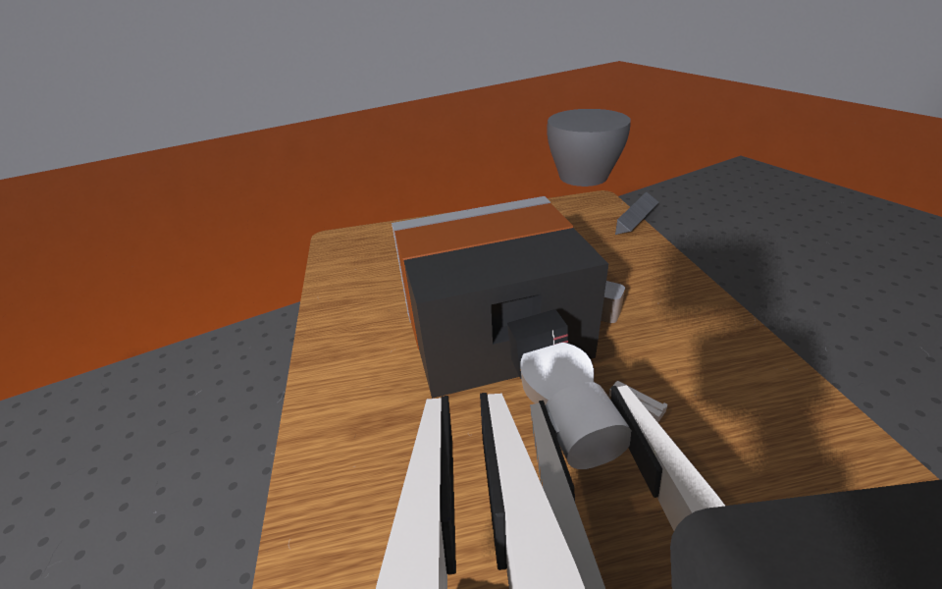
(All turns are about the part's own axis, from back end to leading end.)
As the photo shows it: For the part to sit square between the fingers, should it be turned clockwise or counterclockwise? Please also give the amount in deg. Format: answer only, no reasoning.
0°
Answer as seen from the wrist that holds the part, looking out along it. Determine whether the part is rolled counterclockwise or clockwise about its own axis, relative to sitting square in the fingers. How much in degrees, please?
0°
